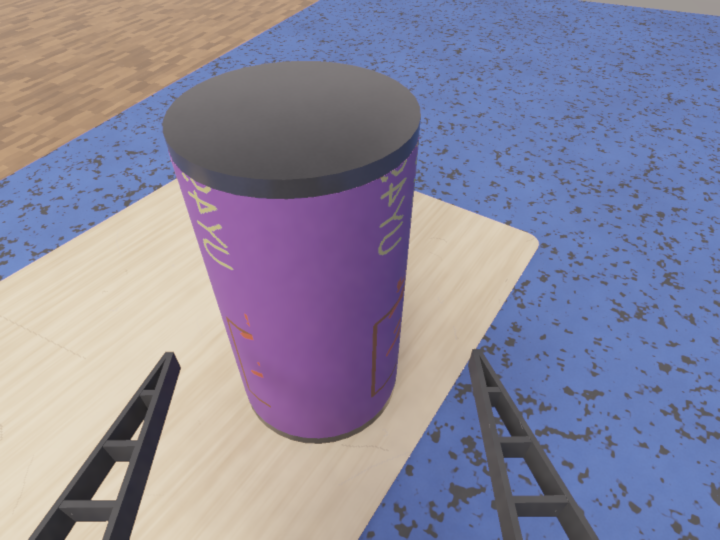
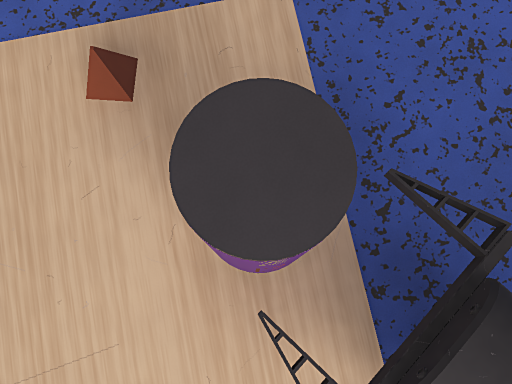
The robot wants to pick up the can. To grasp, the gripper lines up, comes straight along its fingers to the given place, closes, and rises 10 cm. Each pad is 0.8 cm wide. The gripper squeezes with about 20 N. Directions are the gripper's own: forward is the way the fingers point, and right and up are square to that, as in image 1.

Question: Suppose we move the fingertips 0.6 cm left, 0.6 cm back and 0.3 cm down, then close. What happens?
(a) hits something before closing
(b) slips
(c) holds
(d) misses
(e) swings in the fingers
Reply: d
